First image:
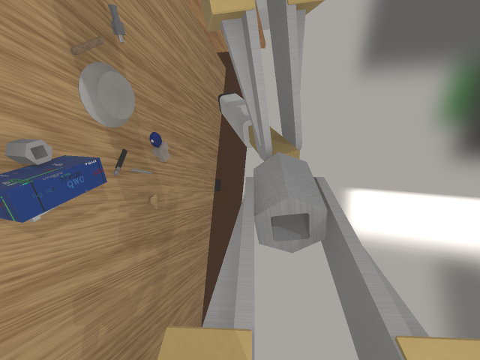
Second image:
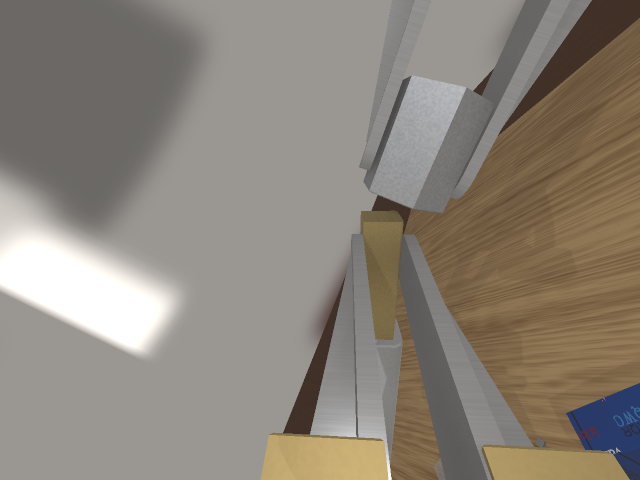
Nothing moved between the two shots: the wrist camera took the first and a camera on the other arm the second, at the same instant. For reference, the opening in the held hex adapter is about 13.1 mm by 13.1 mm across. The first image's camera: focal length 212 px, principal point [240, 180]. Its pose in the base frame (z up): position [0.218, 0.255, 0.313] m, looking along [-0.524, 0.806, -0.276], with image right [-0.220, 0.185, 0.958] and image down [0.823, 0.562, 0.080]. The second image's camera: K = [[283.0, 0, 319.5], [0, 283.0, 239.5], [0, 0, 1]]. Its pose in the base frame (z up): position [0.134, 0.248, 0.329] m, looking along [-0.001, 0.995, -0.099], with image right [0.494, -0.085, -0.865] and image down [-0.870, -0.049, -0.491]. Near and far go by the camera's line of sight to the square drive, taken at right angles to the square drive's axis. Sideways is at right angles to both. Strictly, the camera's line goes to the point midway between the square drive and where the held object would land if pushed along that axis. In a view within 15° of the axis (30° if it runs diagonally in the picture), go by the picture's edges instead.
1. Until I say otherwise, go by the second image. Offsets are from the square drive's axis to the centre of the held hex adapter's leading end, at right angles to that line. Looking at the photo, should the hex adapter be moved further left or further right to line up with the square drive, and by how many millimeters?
Further left, 5.9 mm

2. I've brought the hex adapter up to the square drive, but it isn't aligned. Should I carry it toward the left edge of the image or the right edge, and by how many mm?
The left edge, 5.9 mm

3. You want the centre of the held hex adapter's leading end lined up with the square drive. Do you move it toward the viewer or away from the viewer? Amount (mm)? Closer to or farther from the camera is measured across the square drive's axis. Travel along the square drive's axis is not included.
3.9 mm toward

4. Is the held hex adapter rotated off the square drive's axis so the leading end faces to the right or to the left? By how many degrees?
18 deg left

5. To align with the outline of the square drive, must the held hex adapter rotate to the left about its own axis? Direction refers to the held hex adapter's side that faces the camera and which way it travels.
Yes
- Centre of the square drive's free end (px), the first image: [287, 164]
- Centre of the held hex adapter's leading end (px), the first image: [280, 177]
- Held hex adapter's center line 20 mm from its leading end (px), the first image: [286, 205]
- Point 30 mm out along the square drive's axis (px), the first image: [322, 199]
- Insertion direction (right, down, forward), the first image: [-0.26, -0.52, 0.82]
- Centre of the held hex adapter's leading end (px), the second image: [400, 197]
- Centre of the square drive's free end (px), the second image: [381, 216]
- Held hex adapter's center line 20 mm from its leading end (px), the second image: [425, 135]
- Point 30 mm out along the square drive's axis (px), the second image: [386, 118]
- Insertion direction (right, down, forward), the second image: [0.03, 0.93, 0.37]
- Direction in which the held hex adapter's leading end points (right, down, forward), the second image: [-0.28, 0.88, 0.38]
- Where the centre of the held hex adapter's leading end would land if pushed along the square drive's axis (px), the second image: [399, 213]
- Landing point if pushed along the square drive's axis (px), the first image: [276, 172]

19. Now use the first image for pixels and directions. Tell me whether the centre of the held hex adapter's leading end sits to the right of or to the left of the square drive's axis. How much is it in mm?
6.9 mm left
